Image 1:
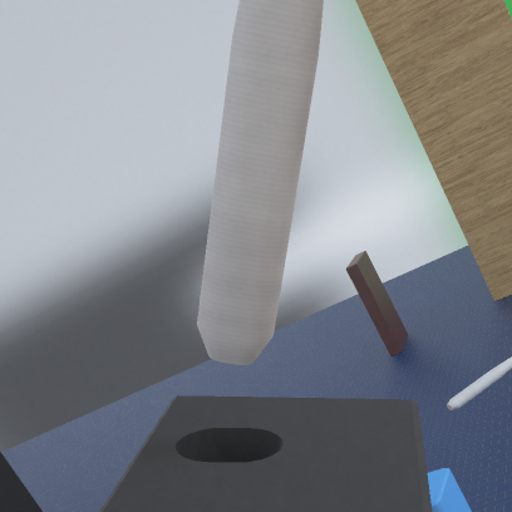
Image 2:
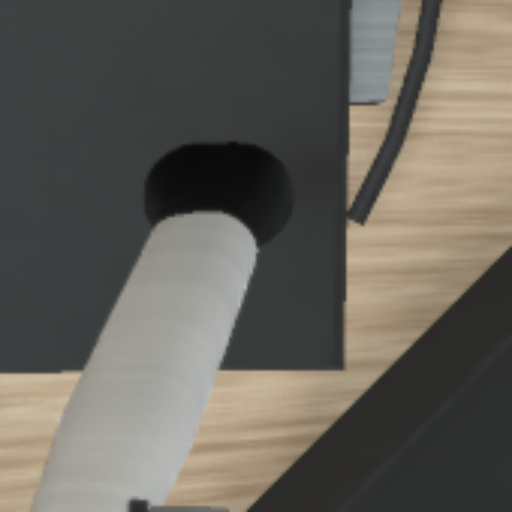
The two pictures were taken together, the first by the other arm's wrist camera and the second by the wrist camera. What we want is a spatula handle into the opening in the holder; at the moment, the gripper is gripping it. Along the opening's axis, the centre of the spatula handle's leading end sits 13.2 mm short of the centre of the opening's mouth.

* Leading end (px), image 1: [231, 357]
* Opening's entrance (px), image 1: [229, 444]
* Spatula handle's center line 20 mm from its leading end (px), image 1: [253, 204]
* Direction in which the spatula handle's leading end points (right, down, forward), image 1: [-0.19, 0.91, 0.37]
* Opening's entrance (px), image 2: [218, 197]
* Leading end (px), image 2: [209, 233]
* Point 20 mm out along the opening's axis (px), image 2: [224, 290]
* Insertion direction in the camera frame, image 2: [0.00, -0.31, 0.95]
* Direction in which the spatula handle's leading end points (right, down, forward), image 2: [0.17, -0.26, 0.95]
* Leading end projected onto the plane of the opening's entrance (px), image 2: [206, 174]
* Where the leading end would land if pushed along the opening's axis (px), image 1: [235, 451]

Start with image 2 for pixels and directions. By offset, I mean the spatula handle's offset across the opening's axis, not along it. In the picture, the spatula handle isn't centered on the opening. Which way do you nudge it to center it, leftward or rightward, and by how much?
Rightward, 1 mm

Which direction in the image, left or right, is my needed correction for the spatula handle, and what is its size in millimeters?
Right, 1 mm

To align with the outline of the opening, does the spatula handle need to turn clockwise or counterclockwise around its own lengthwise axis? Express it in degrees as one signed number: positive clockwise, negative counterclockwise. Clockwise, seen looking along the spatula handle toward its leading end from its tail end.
4

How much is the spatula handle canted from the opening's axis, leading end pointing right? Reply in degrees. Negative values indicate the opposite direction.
10

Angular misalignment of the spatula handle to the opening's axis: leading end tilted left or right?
Right

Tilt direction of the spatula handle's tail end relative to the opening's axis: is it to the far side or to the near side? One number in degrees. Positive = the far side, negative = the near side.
-3

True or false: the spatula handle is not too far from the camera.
True

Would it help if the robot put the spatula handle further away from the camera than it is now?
Yes
